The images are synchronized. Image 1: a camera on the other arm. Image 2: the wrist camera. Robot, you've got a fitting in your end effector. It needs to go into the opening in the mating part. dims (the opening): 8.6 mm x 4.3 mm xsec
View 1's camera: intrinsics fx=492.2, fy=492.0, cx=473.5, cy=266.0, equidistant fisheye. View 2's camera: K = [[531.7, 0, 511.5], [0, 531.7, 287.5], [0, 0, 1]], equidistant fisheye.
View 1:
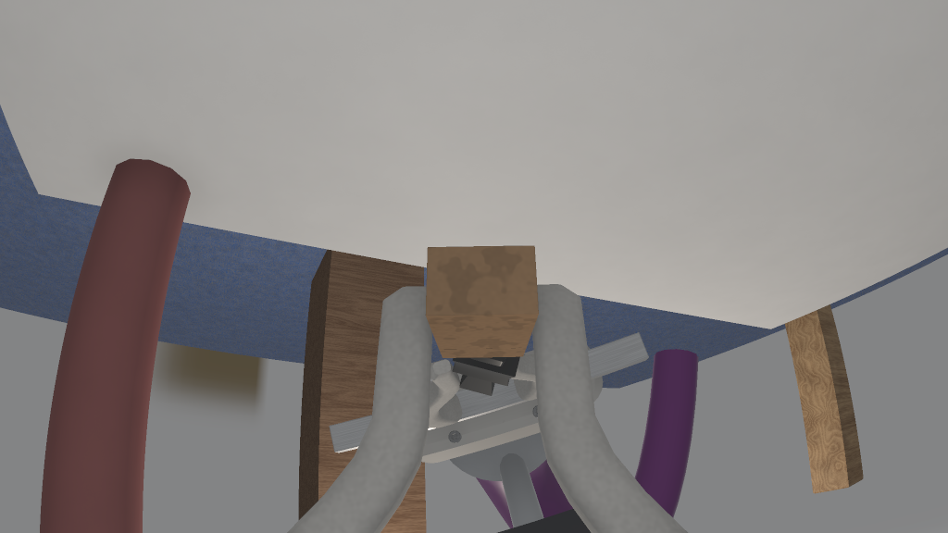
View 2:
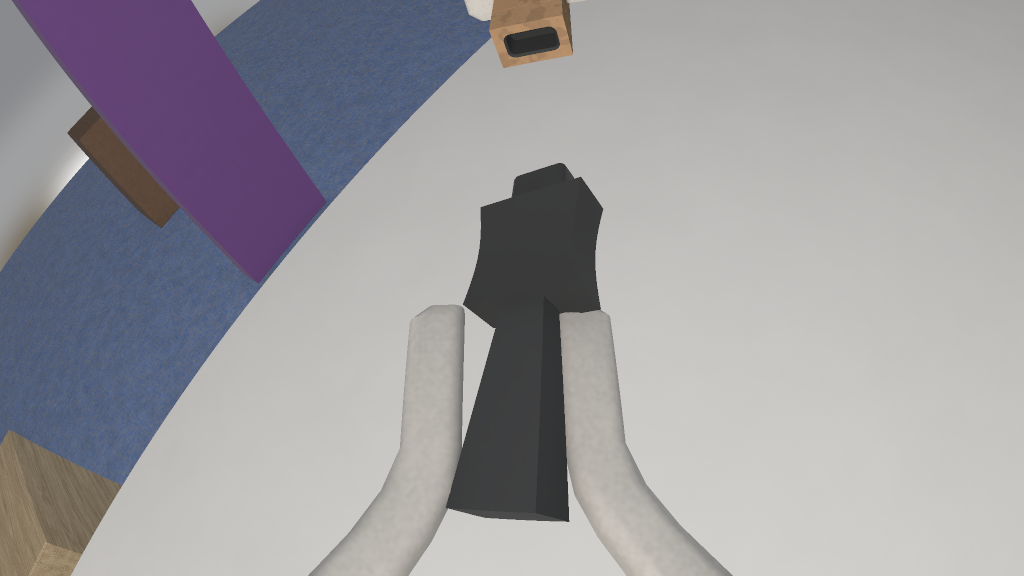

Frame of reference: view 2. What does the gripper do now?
Tilt the fitting's rear end 3.7° right, pivoting on its tip. Twist it 15.4° clockwise, as seen from its rear end. Shift the fitting 2.4 mm left and 3.1 mm to the near side. Then guide it straight in.

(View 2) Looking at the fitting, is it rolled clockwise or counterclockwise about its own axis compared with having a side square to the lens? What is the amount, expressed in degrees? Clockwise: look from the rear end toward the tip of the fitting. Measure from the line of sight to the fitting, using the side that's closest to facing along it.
32.7° counterclockwise

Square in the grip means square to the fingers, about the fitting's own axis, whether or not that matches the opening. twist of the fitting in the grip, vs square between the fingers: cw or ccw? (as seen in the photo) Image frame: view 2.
ccw
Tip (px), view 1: (489, 350)
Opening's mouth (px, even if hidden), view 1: (482, 331)
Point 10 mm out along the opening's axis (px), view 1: (482, 345)
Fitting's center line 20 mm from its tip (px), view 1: (483, 366)
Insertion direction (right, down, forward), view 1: [-0.02, -0.38, -0.92]
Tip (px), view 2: (544, 177)
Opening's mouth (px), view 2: (531, 42)
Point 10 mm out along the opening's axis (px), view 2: (530, 74)
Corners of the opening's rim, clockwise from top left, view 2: (504, 37), (553, 27), (558, 47), (511, 56)
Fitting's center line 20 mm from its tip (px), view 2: (531, 303)
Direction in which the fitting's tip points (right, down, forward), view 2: [0.11, -0.86, 0.50]
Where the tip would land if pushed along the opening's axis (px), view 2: (544, 56)
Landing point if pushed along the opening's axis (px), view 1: (491, 310)
